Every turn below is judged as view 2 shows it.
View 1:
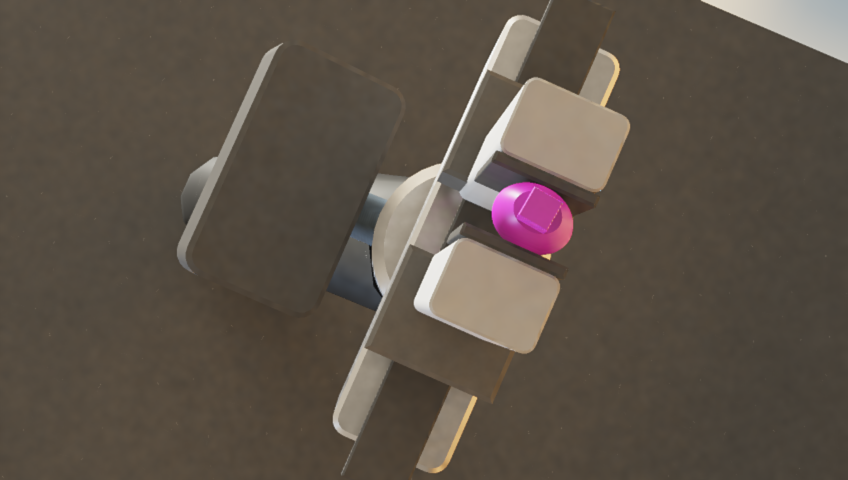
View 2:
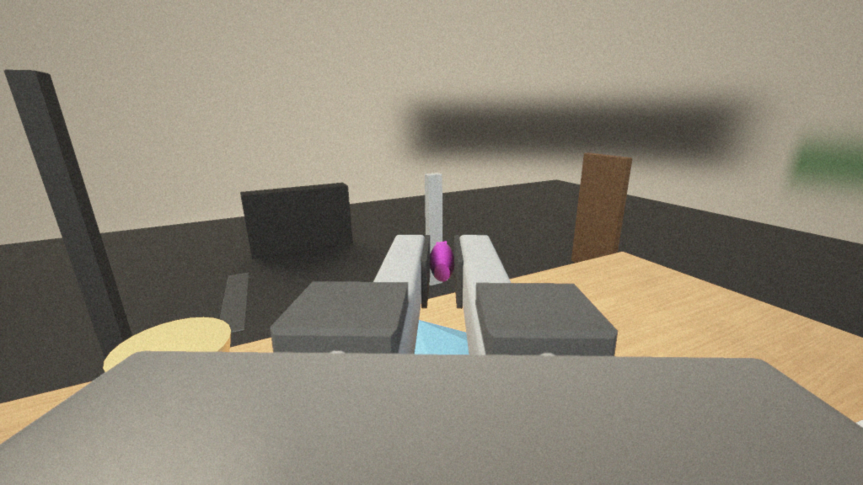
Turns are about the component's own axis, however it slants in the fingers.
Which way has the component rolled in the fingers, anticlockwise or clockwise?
anticlockwise
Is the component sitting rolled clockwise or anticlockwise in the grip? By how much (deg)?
anticlockwise, 6°
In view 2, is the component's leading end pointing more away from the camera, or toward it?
away
